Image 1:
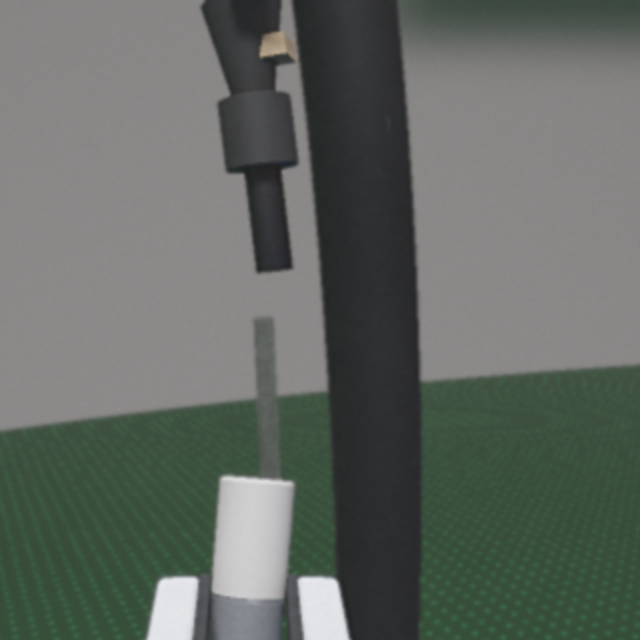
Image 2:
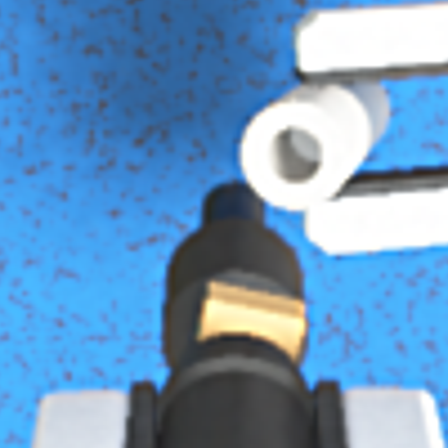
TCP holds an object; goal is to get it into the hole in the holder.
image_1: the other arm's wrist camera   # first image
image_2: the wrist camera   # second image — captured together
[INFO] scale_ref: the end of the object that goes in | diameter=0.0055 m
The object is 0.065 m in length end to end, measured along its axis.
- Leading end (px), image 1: [274, 271]
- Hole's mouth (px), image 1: [257, 479]
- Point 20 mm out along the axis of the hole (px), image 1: [268, 340]
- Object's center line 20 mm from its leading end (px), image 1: [258, 137]
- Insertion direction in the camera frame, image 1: [-0.08, 0.99, 0.07]
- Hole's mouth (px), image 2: [292, 155]
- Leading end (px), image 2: [233, 210]
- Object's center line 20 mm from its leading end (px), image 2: [234, 307]
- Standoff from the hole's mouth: 30 mm
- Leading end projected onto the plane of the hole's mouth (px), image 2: [293, 155]
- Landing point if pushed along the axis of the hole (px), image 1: [258, 479]

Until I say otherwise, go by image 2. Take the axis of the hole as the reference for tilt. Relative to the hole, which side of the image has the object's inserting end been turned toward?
Left

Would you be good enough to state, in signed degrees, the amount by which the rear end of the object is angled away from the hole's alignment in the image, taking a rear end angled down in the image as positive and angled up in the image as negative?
+11°

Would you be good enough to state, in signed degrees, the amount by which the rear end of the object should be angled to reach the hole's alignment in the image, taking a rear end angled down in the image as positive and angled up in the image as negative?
-11°
